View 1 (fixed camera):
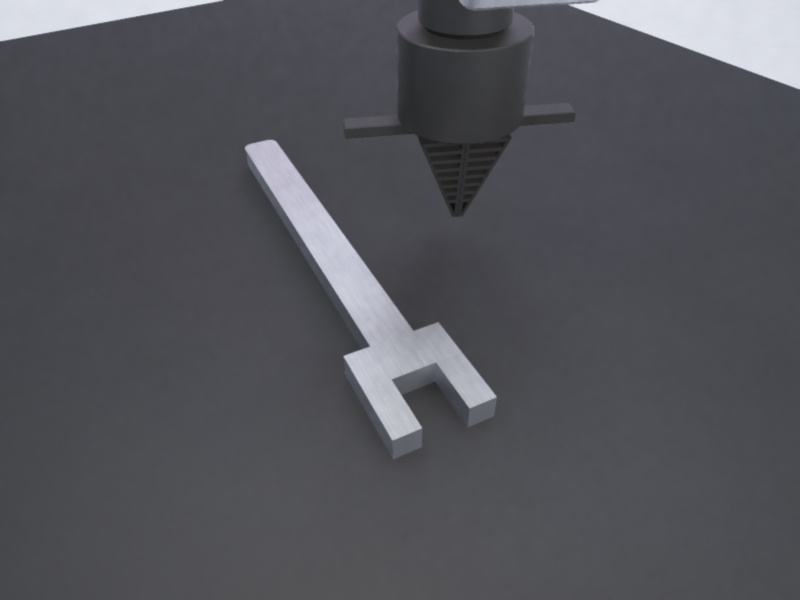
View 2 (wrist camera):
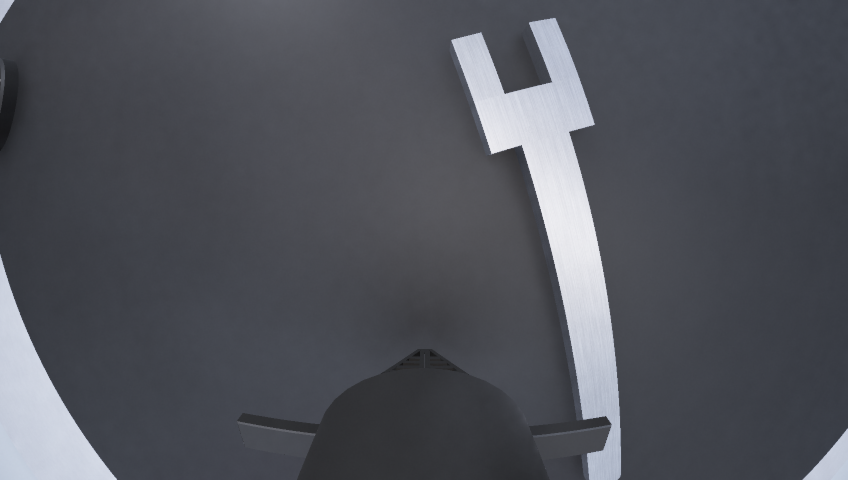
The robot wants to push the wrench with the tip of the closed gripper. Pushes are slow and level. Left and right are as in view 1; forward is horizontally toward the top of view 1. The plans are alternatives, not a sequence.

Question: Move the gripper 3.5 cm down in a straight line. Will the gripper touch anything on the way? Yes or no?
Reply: Yes

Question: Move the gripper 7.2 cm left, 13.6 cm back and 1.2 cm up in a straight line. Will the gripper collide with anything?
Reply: No.

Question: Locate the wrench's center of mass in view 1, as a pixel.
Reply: [337, 265]

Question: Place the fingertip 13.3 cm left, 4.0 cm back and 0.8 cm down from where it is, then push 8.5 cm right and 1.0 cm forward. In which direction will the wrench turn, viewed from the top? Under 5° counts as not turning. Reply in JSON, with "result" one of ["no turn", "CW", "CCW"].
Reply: {"result": "CW"}

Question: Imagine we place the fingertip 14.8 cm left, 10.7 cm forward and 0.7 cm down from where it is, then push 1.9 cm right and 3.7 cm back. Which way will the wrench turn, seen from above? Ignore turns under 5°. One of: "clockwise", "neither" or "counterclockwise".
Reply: neither

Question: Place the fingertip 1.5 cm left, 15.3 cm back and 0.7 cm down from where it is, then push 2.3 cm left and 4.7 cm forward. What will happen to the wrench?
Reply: It slides along with almost no turn.

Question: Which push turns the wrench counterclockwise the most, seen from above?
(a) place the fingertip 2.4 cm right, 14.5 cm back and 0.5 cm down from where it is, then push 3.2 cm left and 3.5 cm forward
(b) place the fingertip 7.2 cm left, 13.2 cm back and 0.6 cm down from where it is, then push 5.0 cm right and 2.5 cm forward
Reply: (b)

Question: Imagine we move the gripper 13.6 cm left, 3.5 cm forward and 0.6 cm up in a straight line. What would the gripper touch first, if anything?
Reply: Nothing
